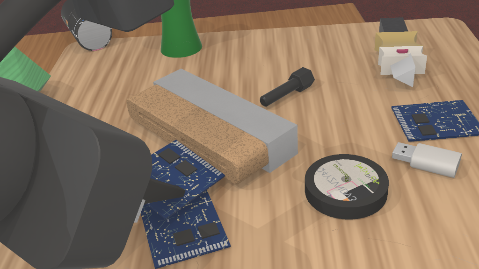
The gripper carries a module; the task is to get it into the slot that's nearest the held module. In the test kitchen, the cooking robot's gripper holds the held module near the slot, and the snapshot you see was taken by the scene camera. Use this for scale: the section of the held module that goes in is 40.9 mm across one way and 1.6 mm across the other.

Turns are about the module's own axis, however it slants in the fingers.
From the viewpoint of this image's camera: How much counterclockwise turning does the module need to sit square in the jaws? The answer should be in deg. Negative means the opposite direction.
14
